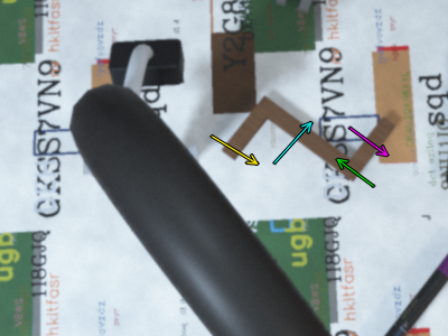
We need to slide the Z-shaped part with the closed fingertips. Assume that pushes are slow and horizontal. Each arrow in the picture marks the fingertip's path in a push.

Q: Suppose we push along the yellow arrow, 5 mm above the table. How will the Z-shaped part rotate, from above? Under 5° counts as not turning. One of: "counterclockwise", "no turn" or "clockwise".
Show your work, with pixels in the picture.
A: The push goes from (211, 136) to (256, 163).
In the picture, it goes mostly right.
The center of mass is at (308, 138).
The push's line passes below the center of mass.
Pushing right, below the center of mass, turns it counterclockwise.
Answer: counterclockwise
